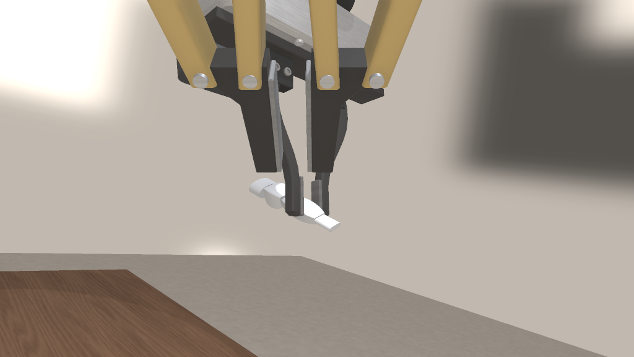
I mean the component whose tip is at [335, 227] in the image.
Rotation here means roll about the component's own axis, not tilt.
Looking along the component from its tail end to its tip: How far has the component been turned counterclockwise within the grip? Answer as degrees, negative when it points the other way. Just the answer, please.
-30

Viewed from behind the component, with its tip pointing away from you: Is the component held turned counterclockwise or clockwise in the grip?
Clockwise

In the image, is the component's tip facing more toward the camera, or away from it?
Toward
